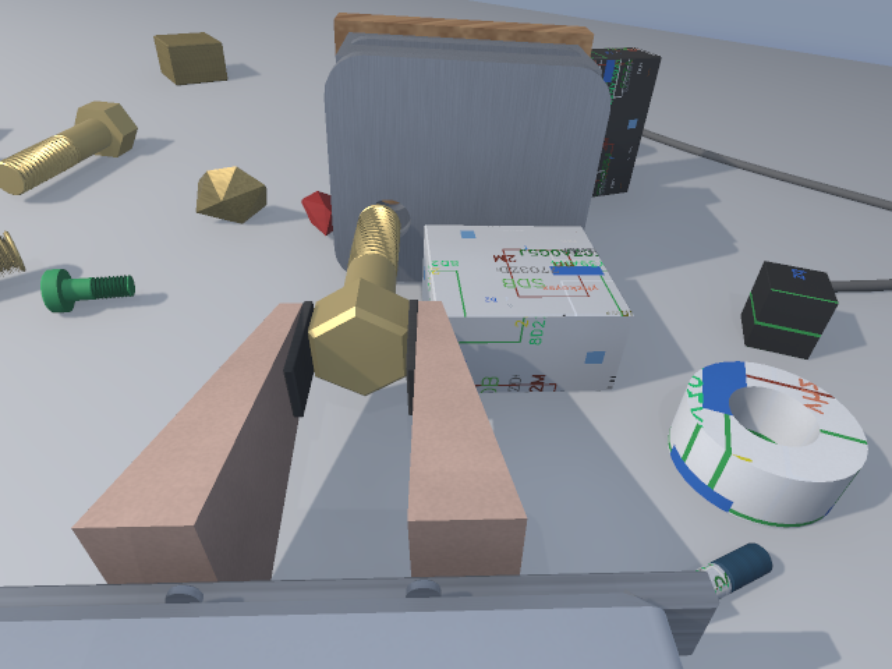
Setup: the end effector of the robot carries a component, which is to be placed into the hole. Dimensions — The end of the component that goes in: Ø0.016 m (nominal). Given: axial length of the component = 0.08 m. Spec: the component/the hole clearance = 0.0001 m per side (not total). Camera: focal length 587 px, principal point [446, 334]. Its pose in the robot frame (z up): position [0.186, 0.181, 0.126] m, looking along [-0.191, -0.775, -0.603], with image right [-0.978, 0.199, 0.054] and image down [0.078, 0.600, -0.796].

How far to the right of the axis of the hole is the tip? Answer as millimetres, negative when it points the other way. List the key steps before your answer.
Tip at [379, 223], hole at [388, 220]
Gap along the axis ≈ 2.0 mm
Pushed straight in, it lands at [379, 221]
Its miss has a component of 8.6 px left
Scale that way ≈ 2.74 px/mm
Offset = 8.6 / 2.74 = 3.1 mm
Answer: -3.1
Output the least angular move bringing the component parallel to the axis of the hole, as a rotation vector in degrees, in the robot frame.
[-2, 0, 0]
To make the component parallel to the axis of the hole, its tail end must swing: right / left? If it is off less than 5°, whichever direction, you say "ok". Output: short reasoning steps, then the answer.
Tip at [379, 223]
50 mm back along its center line: [369, 295]
If it were straight, that would be at [367, 300]
The difference has a component of 0.5 px right
At about 3.4 px/mm, that's 0.5 / 3.4 = 0.1 mm
Its tail end leans asin(0.1 / 50) = 0° that way
Answer: ok
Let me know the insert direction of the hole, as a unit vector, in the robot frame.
[-0.18, -0.98, 0.00]
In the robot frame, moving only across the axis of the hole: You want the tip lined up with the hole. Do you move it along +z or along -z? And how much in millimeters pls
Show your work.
Move right ≈ 3.1 mm, along [-0.98, 0.18, -0.13]
Move to the far side ≈ -1.0 mm, along [0.13, -0.02, -0.99]
z: 3.1 × -0.13 + -1.0 × -0.99 = 0.6 mm
Answer: +z, 0.6 mm
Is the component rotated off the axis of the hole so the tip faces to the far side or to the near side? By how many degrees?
far side, 2°
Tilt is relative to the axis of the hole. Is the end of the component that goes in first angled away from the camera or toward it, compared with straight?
away
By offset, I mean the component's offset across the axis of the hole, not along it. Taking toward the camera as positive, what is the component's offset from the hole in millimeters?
-1.0 mm
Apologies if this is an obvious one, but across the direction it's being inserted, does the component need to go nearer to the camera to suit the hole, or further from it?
nearer
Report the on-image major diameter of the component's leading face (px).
40 px
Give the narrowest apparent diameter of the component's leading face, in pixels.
36 px
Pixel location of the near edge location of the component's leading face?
[381, 205]
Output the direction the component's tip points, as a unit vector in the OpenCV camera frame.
[-0.03, -0.58, 0.82]
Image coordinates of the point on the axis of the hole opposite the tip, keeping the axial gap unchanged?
[388, 222]
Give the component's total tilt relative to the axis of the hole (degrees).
2°
